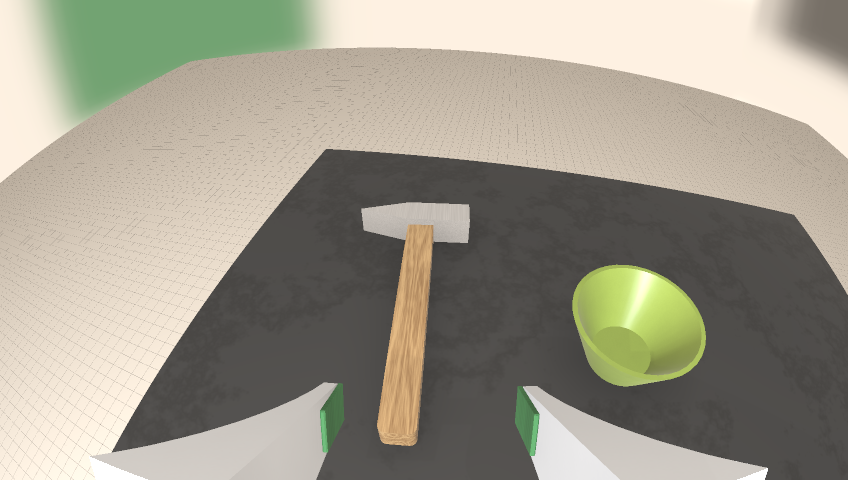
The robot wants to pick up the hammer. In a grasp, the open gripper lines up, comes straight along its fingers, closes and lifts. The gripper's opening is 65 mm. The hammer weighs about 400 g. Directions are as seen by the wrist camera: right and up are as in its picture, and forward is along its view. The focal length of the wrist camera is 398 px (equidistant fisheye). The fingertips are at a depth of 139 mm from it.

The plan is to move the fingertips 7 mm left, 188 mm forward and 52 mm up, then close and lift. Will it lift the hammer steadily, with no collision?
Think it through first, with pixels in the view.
Open fingertips: [379, 250] and [458, 252]
Their height above the table: 10 mm
Way in: clear.
The fingers overlap it by 22 mm from their tips.
Width at the pads: 22 mm
Once gripped, the pads press on it head-on.
Weight: about 400 g
Center of mass: [424, 230]
The pads can hold that.
Answer: Yes.
